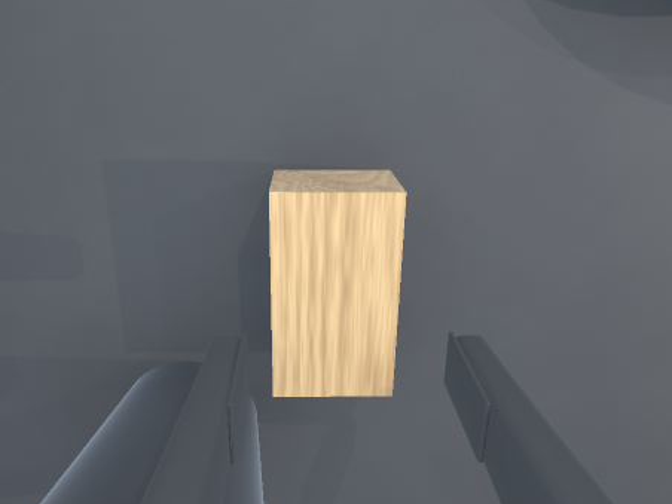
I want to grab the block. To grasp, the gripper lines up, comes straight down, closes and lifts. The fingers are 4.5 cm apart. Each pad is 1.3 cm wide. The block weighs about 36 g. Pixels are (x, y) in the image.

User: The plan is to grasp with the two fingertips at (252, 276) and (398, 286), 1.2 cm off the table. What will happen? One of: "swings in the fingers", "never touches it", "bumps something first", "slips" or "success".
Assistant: success
